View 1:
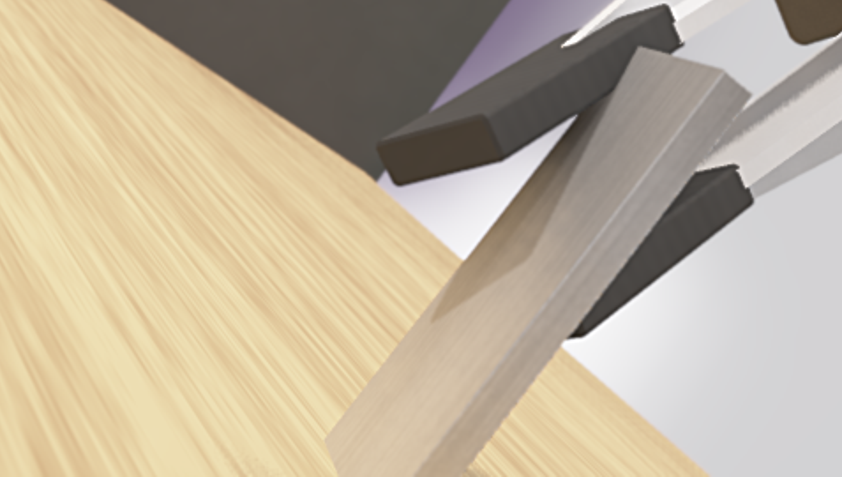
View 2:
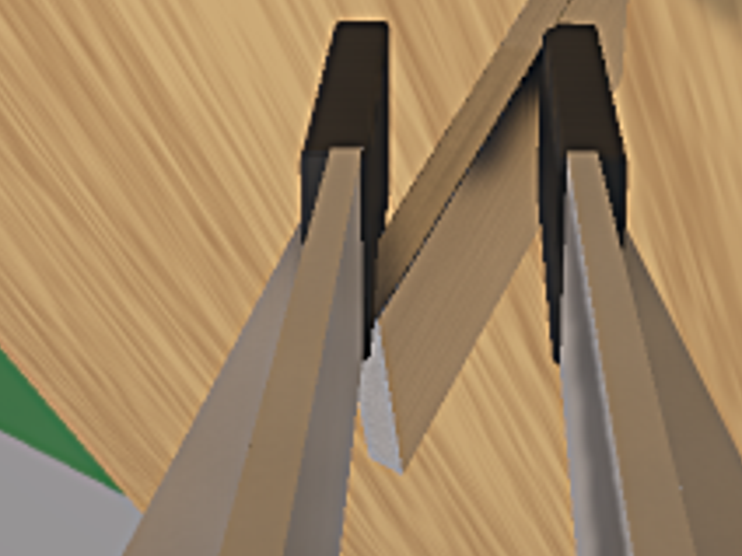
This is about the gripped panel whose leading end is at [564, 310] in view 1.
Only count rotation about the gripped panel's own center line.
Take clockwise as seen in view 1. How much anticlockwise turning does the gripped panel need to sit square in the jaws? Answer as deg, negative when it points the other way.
-27
